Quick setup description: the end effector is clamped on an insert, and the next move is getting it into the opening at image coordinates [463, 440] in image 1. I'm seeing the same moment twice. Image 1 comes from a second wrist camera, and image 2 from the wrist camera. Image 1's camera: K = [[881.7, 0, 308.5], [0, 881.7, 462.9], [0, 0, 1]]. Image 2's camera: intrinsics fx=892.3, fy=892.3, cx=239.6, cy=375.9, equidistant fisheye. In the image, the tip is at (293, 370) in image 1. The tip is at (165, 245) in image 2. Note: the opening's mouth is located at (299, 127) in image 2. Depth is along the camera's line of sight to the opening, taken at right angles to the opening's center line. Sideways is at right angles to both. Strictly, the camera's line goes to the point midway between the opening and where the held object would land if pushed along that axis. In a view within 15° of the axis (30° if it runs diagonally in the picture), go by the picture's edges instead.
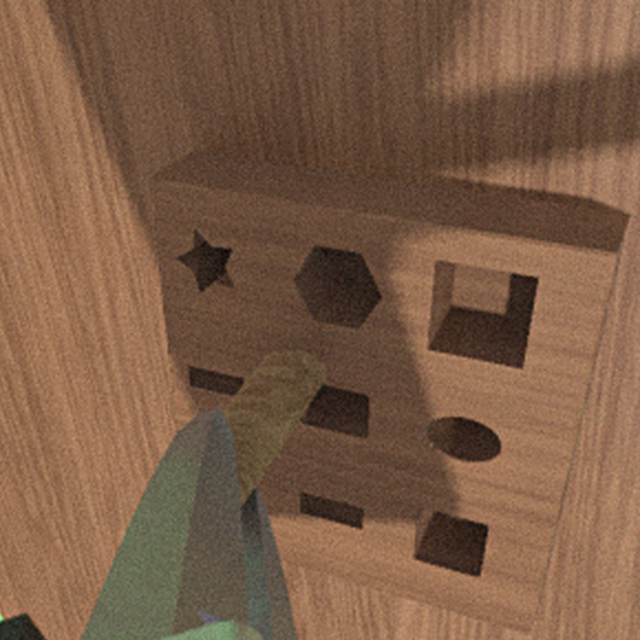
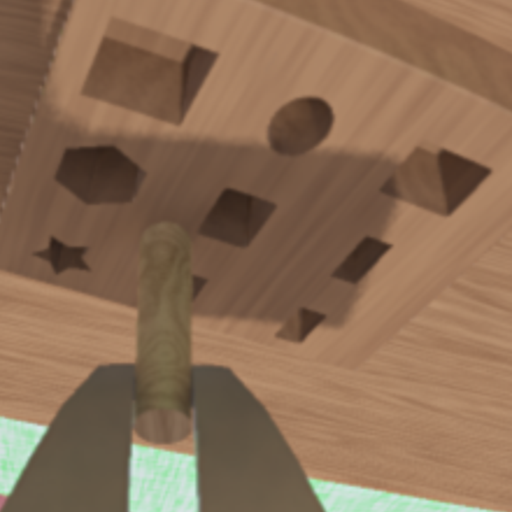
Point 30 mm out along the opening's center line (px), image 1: (424, 521)
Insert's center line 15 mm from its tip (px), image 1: (264, 411)
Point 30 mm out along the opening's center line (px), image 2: (296, 249)
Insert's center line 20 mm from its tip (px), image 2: (164, 325)
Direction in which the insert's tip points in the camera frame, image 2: [-0.03, -0.89, 0.46]
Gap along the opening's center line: 7.1 mm
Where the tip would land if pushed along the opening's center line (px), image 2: (169, 220)
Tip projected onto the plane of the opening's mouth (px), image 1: (305, 355)
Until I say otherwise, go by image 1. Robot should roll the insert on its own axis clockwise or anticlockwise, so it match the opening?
clockwise
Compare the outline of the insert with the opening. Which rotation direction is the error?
Counterclockwise
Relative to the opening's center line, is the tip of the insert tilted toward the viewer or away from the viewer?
Toward
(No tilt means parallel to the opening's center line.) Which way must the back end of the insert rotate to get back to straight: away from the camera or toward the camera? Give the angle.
Toward the camera, 5°
